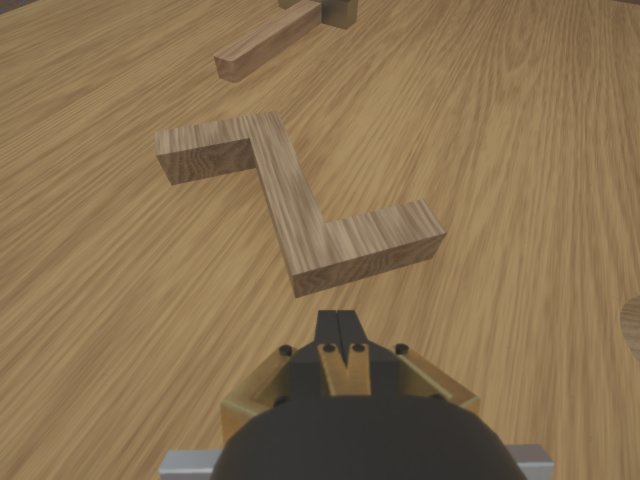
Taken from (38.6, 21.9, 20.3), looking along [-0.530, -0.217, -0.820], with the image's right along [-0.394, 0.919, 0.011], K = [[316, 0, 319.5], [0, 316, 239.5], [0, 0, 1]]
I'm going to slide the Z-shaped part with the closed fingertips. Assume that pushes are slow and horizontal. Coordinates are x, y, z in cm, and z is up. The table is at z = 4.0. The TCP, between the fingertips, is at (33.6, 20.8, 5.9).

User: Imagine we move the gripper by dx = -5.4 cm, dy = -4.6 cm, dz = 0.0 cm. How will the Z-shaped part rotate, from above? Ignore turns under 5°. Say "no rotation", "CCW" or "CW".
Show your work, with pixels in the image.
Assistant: The push goes from (336, 328) to (297, 215).
In the image, it goes mostly up.
The center of mass is at (285, 191). Projected to the push's height, it's at (284, 184).
The push's line passes through the center of mass.
Pushing up, through the center of mass, slides it with almost no turn.
Answer: no rotation

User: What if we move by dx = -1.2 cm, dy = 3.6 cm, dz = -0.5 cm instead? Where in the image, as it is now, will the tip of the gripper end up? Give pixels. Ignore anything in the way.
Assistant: (416, 339)

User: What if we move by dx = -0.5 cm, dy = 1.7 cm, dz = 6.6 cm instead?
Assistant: (410, 256)

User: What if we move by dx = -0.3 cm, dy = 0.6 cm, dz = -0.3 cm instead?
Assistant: (349, 330)

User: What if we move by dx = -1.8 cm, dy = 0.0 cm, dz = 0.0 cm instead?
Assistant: (349, 295)

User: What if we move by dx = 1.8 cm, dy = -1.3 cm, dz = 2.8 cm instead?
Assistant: (290, 334)
